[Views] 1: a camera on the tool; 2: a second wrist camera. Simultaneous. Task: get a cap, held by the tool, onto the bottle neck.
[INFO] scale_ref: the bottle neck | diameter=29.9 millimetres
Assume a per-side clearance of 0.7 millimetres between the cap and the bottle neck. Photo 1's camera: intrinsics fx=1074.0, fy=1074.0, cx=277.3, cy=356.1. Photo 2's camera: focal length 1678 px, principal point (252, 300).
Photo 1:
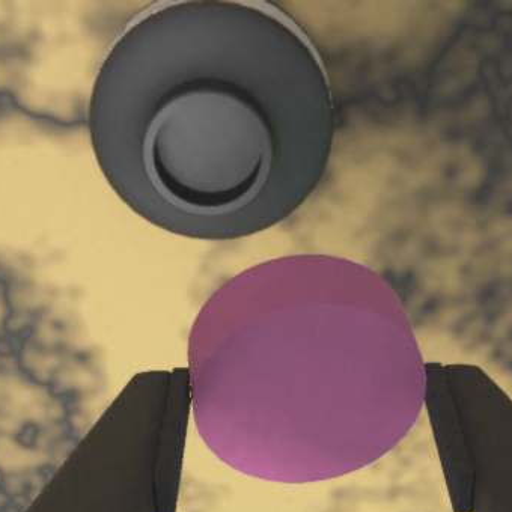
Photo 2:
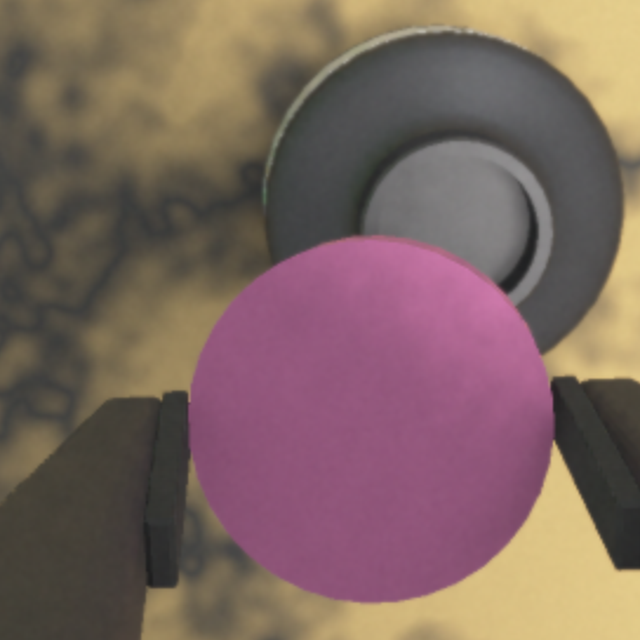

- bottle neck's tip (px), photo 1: (207, 155)
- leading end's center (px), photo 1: (298, 346)
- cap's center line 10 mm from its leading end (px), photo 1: (308, 388)
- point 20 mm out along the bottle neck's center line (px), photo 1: (202, 189)
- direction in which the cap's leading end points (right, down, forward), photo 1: [-0.13, -0.62, 0.77]
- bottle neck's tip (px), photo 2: (458, 235)
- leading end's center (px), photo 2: (375, 405)
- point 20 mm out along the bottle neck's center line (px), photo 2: (474, 260)
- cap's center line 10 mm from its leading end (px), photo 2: (370, 419)
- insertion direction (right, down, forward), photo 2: [0.00, -0.22, 0.98]
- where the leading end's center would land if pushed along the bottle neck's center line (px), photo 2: (336, 243)
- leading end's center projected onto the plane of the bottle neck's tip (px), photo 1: (289, 151)

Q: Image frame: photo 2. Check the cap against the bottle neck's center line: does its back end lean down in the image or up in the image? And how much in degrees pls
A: up, 8 deg

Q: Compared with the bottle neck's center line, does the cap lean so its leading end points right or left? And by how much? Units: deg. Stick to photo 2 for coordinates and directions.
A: right, 7 deg

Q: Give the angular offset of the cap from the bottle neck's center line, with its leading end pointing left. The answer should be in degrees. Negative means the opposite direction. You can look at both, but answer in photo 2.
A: -7

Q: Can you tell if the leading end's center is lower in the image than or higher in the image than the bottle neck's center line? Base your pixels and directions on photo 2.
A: lower

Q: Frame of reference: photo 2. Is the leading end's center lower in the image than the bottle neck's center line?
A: yes

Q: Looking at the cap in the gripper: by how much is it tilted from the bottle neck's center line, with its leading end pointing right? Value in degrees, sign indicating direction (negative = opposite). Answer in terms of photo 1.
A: -7

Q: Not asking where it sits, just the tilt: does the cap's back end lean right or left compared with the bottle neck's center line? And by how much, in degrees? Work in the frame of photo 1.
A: right, 7 deg

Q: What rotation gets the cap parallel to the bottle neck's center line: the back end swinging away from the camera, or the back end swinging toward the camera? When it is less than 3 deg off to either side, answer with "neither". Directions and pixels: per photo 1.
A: toward

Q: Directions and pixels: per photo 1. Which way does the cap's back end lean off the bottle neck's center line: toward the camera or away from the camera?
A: away

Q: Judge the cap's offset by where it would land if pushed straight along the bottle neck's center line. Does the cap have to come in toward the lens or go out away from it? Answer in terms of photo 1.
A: out

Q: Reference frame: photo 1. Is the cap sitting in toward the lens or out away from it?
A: in
